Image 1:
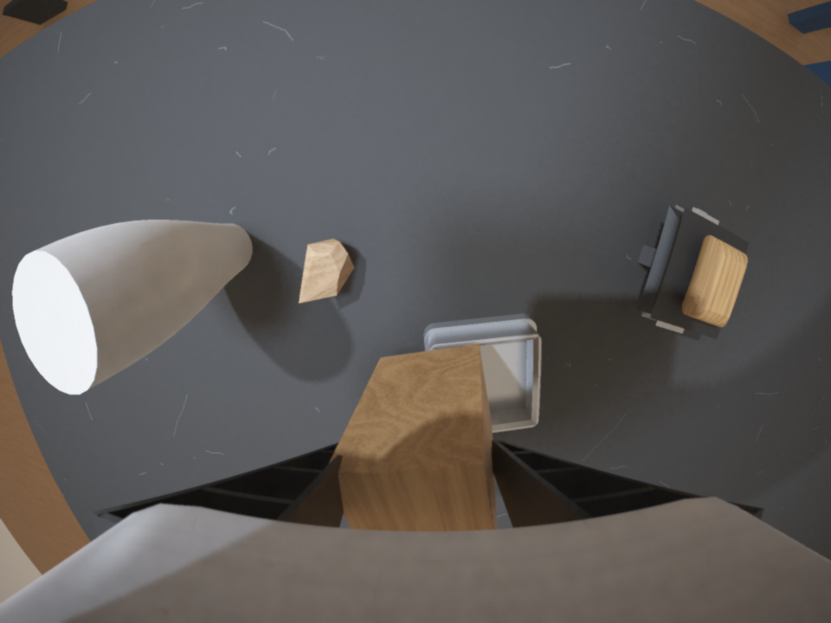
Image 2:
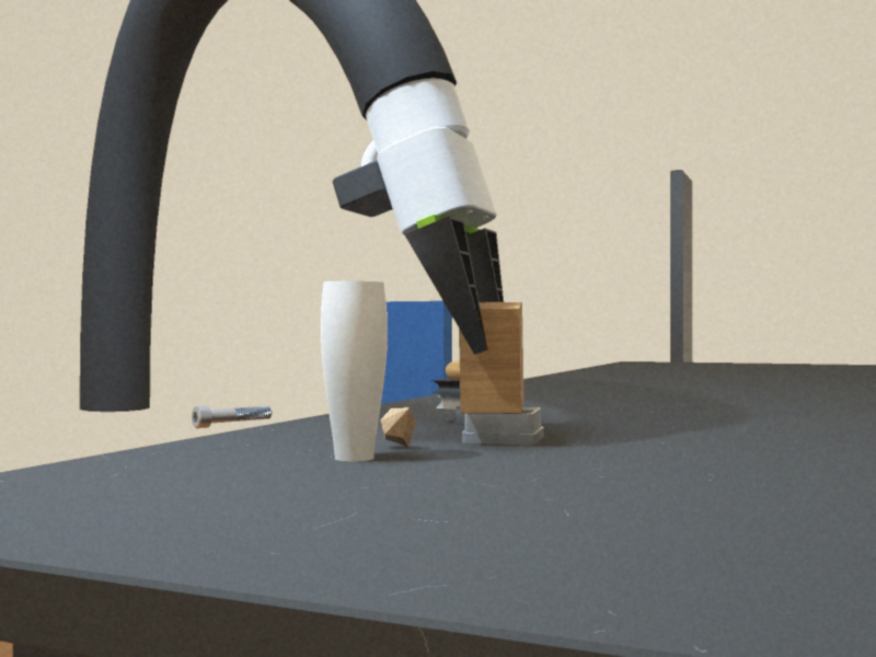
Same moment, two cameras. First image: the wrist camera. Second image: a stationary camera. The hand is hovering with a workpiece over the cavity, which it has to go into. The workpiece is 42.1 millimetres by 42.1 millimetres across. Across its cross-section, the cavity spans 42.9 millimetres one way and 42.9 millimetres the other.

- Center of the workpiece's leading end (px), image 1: (438, 393)
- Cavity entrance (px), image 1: (488, 389)
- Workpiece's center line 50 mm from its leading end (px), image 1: (426, 470)
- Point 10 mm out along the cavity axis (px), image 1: (492, 401)
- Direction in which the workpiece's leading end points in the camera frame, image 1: [0.13, -0.32, 0.94]
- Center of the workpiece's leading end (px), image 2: (493, 406)
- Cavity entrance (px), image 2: (503, 409)
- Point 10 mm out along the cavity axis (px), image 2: (503, 396)
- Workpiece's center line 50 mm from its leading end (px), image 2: (491, 337)
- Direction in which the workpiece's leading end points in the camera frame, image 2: [0.03, 0.99, 0.13]
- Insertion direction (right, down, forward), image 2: [0.00, 1.00, 0.00]
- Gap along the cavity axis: 4.2 mm
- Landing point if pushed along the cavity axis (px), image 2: (493, 412)
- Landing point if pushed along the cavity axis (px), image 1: (437, 388)
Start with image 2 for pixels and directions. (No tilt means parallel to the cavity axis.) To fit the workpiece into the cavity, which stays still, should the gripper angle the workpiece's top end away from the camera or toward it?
Angle the top end 7.2 degrees away from the camera.
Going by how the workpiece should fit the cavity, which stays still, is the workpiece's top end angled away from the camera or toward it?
The top end is angled 7.2 degrees toward the camera.
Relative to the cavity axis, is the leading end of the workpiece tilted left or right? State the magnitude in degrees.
Right, 1.1°
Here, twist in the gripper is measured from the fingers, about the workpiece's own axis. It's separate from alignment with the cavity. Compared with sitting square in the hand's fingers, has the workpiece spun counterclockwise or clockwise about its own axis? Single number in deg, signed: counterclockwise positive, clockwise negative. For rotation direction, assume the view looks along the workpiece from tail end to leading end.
13.1
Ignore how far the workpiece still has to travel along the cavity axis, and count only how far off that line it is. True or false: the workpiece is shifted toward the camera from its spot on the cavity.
True
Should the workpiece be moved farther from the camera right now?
Yes
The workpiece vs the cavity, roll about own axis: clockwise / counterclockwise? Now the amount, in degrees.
Counterclockwise, 6.0°
